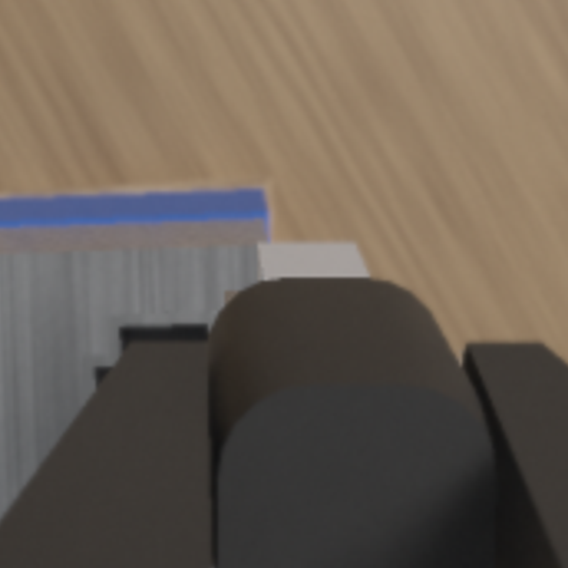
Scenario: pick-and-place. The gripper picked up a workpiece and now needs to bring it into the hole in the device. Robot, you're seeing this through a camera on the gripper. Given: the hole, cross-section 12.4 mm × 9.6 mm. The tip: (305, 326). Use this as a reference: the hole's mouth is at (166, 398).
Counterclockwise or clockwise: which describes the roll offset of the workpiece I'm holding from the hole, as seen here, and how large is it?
Clockwise, 2°.

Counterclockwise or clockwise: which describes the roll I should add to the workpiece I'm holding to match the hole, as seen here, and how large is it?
Counterclockwise, 2°.

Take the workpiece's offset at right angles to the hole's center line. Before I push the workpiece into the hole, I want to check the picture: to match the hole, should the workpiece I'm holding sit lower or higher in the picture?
lower

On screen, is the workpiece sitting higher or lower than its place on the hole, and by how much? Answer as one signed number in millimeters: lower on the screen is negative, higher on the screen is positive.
+11 mm

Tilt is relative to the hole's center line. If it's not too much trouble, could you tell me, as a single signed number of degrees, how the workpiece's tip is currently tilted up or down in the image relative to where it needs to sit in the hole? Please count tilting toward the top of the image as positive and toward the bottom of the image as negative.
+5°

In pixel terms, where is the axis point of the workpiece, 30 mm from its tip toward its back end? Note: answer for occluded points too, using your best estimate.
(348, 495)

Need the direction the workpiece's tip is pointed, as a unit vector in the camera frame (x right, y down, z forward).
[0.00, -0.09, 1.00]

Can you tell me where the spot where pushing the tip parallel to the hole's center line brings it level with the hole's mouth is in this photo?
(290, 266)

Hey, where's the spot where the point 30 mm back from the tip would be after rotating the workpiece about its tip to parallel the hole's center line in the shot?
(335, 448)
